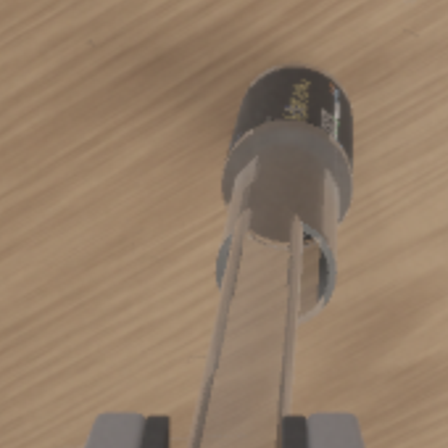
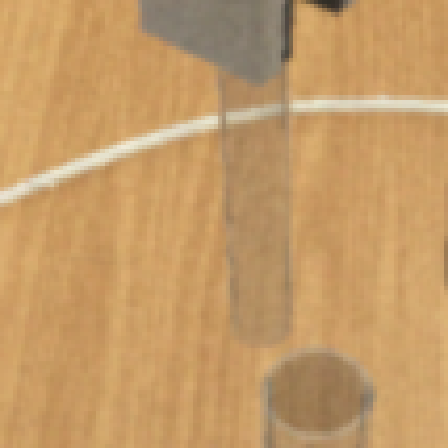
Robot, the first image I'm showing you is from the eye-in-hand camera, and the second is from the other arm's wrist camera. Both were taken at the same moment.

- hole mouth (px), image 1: [275, 272]
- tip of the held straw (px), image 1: [268, 235]
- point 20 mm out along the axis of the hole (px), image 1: [267, 333]
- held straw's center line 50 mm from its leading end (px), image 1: [244, 403]
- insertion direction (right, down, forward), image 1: [0.06, -0.23, 0.97]
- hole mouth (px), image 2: [317, 392]
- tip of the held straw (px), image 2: [261, 325]
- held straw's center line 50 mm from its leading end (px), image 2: [253, 107]
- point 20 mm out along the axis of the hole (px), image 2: [321, 321]
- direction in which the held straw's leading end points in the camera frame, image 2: [0.01, 0.67, 0.74]
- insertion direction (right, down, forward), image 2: [-0.02, 0.65, 0.76]
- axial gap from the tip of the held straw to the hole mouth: 11.0 mm
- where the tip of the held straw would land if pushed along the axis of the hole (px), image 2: [261, 363]
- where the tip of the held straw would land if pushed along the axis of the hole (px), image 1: [273, 206]
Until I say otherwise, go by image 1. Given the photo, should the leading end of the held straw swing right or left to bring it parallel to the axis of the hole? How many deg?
0°
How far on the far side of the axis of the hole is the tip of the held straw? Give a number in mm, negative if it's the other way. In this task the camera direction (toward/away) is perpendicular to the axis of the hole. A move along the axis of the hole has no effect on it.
-11.1
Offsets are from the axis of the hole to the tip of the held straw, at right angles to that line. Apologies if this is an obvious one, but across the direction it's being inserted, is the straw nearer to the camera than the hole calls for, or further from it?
nearer
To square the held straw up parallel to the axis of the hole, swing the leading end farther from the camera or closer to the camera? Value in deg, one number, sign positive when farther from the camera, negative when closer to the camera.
-2
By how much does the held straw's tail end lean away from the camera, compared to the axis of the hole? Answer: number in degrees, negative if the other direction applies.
-2
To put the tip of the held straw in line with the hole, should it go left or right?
right
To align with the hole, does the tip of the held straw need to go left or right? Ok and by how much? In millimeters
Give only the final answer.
right, 1.9 mm
